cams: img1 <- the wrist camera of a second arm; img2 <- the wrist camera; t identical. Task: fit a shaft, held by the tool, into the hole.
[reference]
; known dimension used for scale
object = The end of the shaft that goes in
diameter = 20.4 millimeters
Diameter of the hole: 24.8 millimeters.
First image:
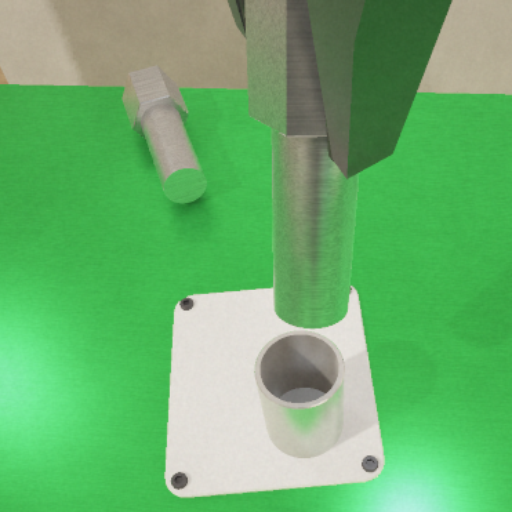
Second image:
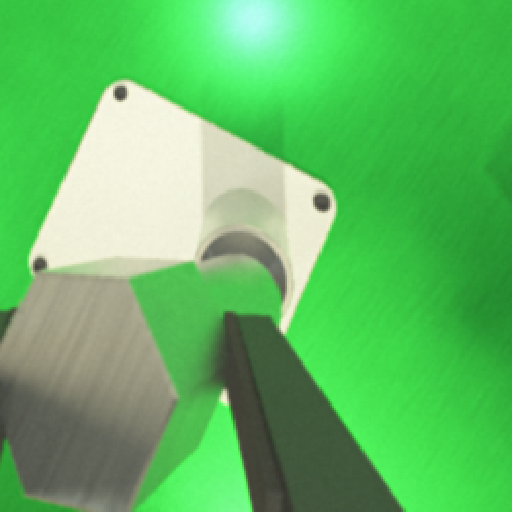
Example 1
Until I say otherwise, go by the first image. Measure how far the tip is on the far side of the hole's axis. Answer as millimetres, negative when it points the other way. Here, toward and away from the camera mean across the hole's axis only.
2.3

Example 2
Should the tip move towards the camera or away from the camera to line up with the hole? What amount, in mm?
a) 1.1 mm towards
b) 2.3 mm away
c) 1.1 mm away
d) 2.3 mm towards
d

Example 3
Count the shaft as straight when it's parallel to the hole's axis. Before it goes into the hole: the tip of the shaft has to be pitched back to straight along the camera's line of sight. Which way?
Away from the lens

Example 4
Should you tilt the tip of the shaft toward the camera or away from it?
away

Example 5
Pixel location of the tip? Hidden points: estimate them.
[310, 306]

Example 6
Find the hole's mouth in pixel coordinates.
[299, 367]

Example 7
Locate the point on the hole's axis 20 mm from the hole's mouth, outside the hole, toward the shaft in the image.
[295, 332]

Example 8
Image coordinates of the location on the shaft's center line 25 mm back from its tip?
[313, 223]

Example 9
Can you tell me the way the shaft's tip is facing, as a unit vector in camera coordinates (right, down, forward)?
[-0.01, 0.80, 0.60]

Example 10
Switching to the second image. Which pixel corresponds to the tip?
[239, 302]

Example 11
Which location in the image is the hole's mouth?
[241, 278]

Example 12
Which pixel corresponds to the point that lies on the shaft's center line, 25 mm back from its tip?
[205, 319]

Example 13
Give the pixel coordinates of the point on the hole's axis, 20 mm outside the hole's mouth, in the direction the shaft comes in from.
[240, 310]

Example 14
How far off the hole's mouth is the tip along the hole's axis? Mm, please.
28.9 mm

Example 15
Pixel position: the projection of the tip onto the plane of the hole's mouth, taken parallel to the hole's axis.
[241, 258]

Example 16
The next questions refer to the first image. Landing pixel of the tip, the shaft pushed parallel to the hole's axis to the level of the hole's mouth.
[314, 359]

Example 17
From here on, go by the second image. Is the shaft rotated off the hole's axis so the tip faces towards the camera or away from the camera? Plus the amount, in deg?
12° away

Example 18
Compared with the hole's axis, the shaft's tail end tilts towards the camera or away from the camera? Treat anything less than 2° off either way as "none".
Towards

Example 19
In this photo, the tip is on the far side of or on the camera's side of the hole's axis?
Camera's side

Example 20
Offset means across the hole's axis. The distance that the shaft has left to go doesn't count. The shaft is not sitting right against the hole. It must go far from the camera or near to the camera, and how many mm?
Far from the camera, by 5.3 mm.
